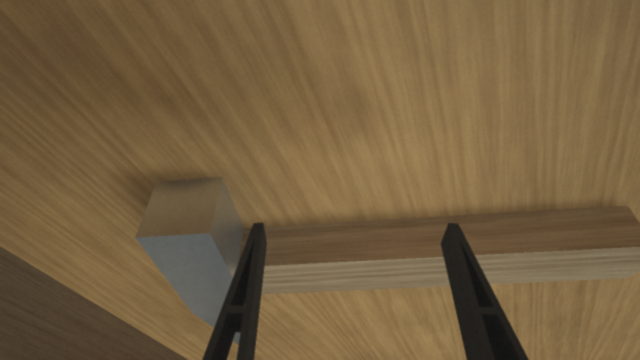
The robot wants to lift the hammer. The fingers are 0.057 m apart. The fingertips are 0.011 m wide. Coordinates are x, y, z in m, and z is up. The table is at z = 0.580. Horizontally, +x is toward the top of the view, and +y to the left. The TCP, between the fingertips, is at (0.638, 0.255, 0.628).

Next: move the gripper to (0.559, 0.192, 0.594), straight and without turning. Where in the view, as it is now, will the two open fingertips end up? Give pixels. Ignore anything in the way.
(408, 271) and (519, 271)

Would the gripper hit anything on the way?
Yes.

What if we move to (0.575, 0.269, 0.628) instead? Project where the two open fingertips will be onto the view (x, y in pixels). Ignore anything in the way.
(247, 318) and (379, 319)

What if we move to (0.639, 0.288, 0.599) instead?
(182, 166) and (338, 166)

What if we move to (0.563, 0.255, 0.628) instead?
(281, 329) and (407, 330)

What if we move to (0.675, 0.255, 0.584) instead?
(267, 56) and (442, 56)

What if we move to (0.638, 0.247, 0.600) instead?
(295, 171) and (451, 172)
